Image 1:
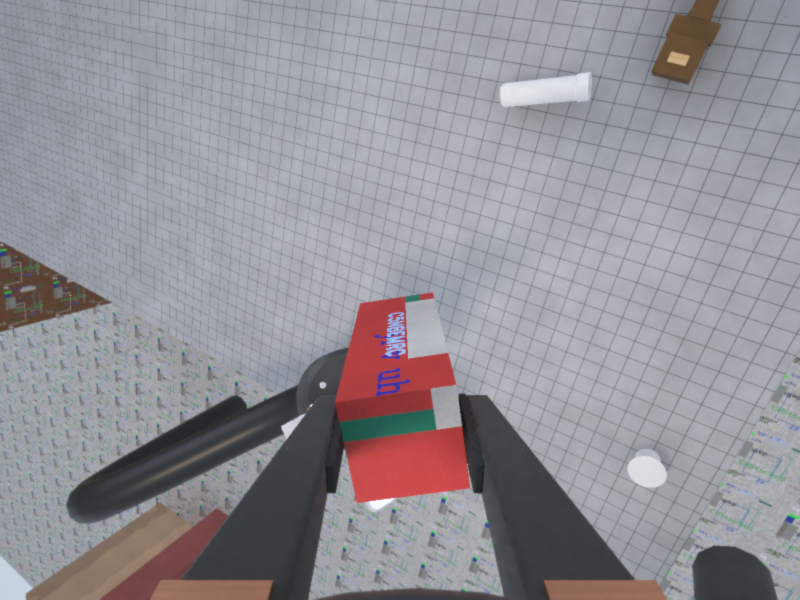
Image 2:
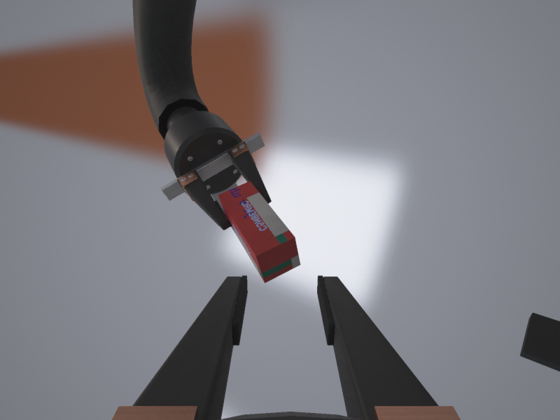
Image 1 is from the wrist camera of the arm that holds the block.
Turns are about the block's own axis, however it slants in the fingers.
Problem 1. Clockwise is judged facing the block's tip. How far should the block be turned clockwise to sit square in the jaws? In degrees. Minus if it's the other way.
-9
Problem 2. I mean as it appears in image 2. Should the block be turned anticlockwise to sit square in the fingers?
Yes
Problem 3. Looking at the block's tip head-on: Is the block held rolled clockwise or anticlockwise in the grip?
Clockwise
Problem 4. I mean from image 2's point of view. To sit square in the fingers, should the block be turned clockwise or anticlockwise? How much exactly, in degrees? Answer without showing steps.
9° anticlockwise
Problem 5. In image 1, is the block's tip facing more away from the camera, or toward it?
Away
